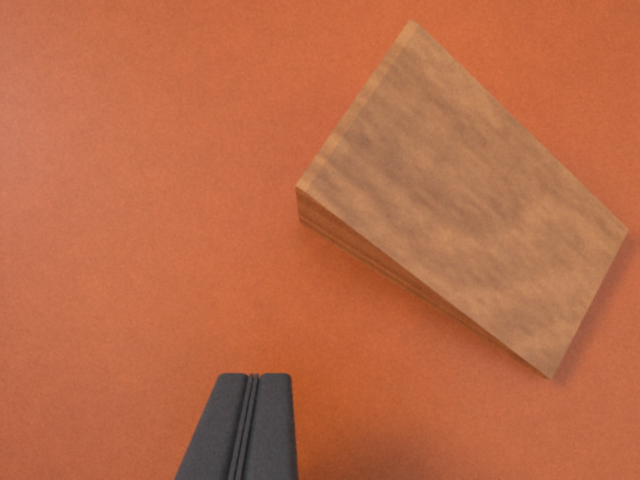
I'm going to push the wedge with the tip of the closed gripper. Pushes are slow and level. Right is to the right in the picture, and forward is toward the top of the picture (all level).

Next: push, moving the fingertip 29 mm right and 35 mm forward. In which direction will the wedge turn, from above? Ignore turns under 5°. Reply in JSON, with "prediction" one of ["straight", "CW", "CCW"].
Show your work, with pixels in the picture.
The push goes from (257, 424) to (410, 235).
In the picture, it goes mostly up.
The center of mass is at (440, 196). Projected to the push's height, it's at (444, 192).
The push's line passes through the center of mass.
Pushing up, through the center of mass, slides it with almost no turn.
Answer: {"prediction": "straight"}
